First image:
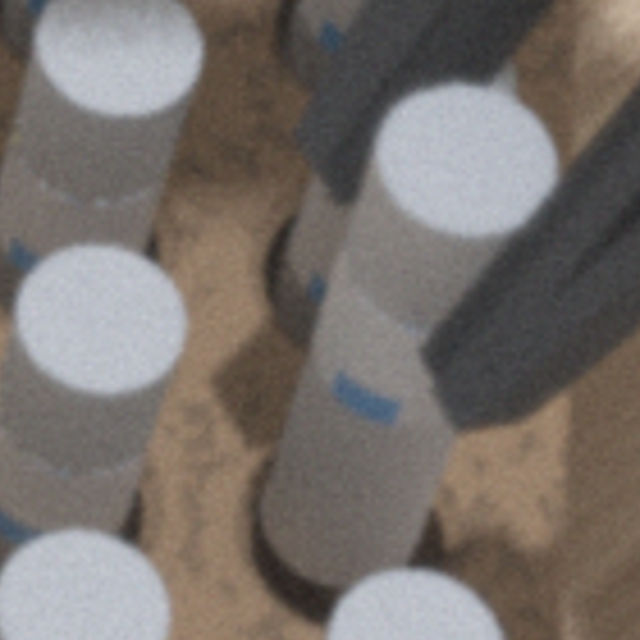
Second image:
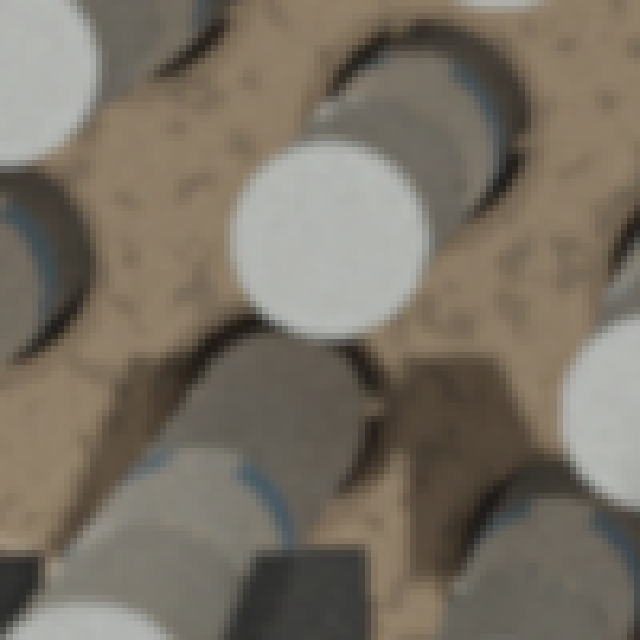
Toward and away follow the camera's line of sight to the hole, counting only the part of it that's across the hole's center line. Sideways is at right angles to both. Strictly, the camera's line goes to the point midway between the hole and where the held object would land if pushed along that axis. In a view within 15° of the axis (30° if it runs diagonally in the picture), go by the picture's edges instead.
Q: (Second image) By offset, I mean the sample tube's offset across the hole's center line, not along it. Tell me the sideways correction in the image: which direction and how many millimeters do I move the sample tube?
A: Left, 0.8 mm

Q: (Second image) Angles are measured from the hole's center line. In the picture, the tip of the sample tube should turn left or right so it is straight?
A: right

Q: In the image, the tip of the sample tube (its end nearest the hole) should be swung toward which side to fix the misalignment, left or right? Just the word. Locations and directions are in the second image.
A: right

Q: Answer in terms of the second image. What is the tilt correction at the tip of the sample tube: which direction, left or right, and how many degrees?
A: Right, 2°
